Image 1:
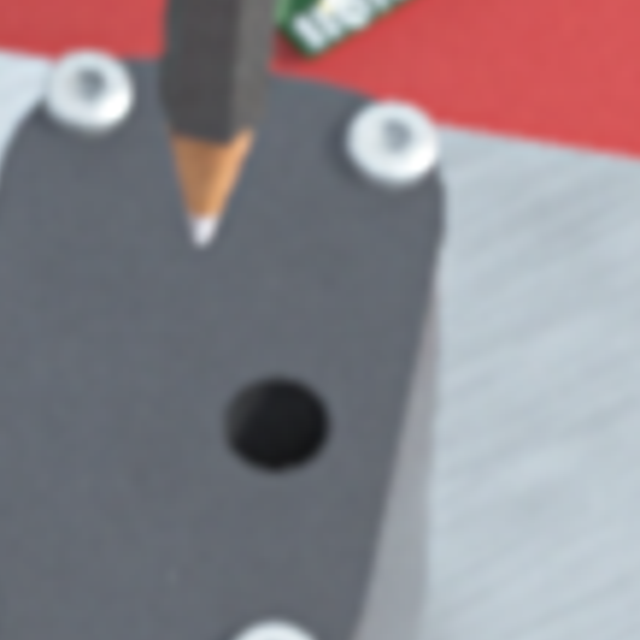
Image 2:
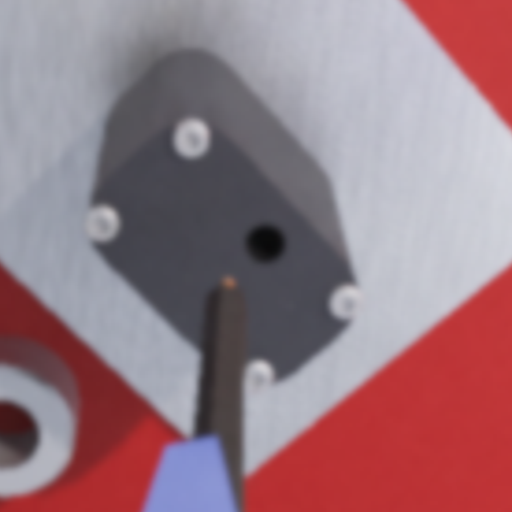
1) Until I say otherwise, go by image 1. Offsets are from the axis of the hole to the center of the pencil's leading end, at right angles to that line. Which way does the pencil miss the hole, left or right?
left
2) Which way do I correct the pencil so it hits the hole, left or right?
right
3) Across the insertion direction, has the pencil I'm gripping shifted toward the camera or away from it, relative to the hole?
It has shifted away from the camera.
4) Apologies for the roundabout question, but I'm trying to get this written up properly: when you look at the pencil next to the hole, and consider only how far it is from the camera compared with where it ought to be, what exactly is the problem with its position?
It's too far from the camera
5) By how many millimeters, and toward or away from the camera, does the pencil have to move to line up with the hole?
6 mm toward the camera.
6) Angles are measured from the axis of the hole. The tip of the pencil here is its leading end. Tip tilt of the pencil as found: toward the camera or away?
As found, the tip is tilted 5° toward the camera.
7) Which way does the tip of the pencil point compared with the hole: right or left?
Left
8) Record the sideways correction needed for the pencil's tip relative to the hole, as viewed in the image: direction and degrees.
Right, 4°
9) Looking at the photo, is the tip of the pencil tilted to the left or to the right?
To the left.
